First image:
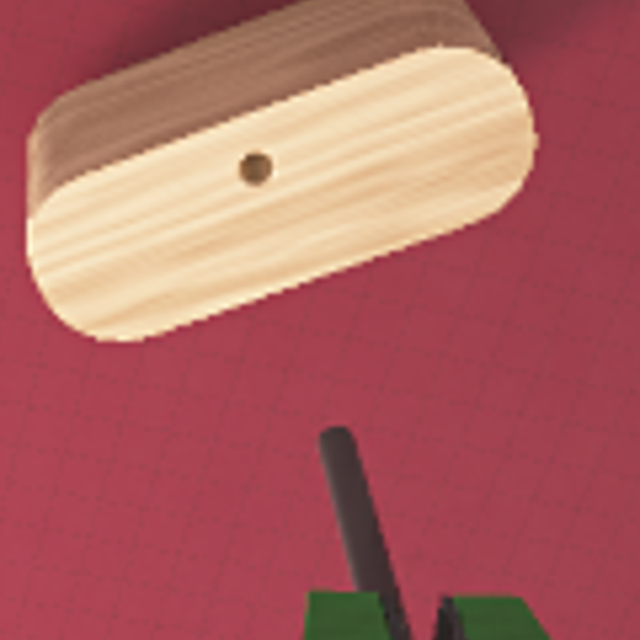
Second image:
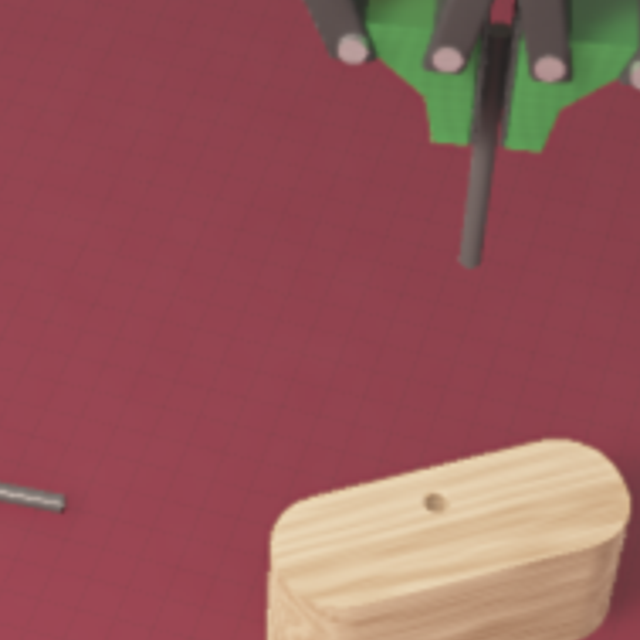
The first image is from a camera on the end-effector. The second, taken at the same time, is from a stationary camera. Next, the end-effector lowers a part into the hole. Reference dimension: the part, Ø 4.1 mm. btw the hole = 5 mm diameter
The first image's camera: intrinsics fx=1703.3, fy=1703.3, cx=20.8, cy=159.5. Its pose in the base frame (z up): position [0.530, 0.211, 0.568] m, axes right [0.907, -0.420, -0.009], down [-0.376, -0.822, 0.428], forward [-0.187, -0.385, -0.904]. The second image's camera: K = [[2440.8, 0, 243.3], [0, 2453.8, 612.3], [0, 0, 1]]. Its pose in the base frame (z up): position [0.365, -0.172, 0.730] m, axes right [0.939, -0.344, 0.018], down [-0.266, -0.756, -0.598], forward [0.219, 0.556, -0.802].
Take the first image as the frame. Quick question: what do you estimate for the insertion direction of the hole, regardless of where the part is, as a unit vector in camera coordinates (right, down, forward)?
[0.01, -0.43, 0.90]
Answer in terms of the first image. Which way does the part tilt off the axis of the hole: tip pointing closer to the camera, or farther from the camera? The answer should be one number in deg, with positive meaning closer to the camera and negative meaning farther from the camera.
0
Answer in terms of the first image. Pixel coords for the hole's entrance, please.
x=256, y=169
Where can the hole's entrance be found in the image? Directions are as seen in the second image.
x=436, y=501
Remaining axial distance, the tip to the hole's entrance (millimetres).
67.2 mm
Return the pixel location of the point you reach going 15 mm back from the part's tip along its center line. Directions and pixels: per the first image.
x=360, y=531
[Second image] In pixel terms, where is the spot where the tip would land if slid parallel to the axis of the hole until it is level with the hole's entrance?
x=439, y=500
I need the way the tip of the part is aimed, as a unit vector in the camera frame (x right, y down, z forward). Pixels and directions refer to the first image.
[0.01, -0.43, 0.90]
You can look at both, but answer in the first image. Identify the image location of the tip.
x=336, y=442
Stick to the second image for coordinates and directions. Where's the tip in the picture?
x=470, y=260
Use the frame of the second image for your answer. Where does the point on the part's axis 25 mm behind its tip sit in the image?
x=484, y=155
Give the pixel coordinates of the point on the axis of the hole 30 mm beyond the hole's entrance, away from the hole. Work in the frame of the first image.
x=284, y=273
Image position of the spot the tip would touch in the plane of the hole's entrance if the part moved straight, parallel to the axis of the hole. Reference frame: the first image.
x=260, y=166
